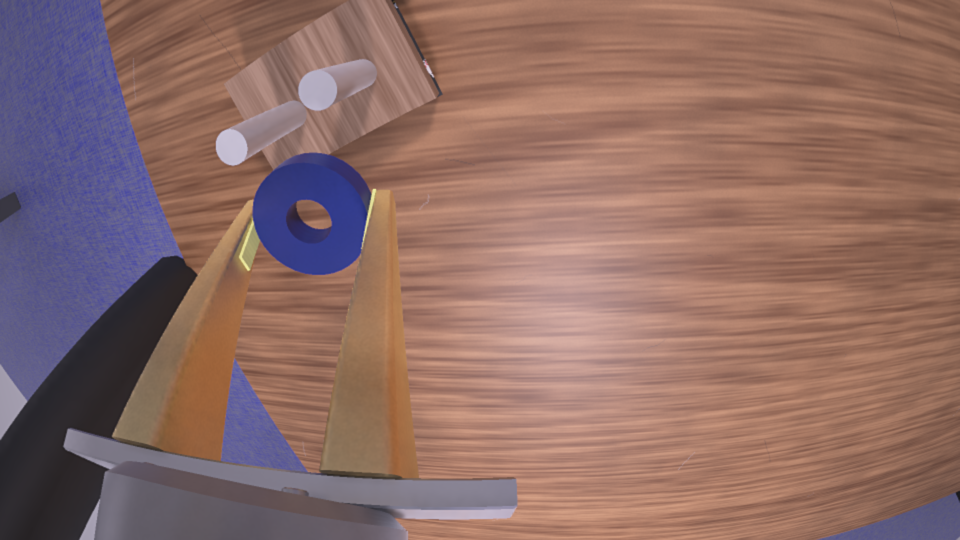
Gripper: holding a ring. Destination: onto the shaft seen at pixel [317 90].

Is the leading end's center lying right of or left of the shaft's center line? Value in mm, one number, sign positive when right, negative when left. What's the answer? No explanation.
2.2
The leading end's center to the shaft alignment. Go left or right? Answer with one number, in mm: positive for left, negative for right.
2.2
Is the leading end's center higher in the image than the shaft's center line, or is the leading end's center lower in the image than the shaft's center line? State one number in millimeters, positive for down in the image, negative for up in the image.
35.3
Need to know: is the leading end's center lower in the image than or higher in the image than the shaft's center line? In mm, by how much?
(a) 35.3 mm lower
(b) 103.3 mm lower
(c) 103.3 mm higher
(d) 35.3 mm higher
a
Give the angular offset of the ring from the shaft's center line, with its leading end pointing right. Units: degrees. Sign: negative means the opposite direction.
-1
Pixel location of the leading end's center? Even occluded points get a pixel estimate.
(317, 208)
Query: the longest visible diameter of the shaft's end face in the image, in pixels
40
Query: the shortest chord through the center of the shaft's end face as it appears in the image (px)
38
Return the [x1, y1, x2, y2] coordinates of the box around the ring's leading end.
[264, 152, 374, 259]
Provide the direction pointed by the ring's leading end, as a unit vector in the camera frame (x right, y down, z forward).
[-0.02, -0.53, 0.85]
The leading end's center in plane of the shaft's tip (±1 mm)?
no
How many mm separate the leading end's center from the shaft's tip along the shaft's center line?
18.2 mm
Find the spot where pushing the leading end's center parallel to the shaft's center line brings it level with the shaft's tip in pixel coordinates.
(333, 189)
